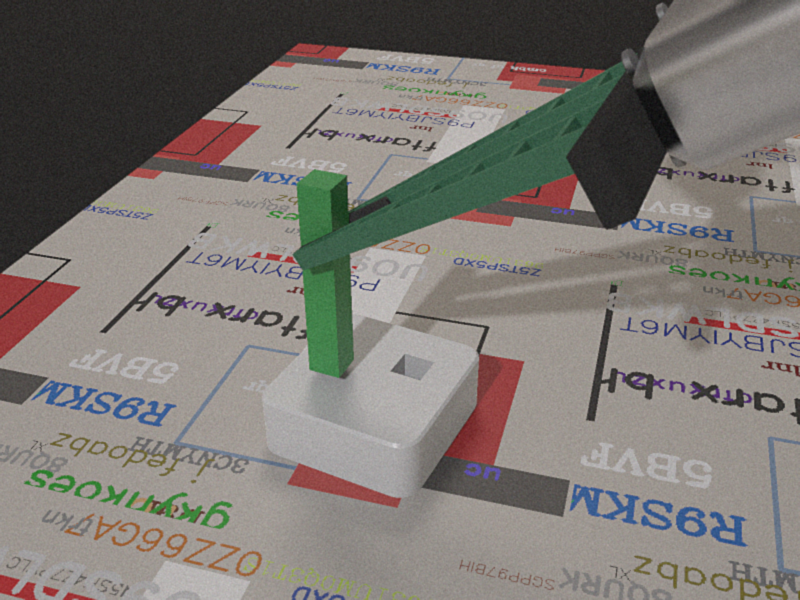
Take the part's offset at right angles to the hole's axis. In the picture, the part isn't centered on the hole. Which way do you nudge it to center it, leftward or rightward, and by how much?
Rightward, 22.9 mm
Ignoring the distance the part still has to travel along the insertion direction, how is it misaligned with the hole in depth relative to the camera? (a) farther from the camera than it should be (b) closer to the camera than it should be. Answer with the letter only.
b
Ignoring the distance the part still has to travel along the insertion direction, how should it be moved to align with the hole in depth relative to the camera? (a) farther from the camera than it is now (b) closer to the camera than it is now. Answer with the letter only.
a
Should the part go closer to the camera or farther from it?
Farther
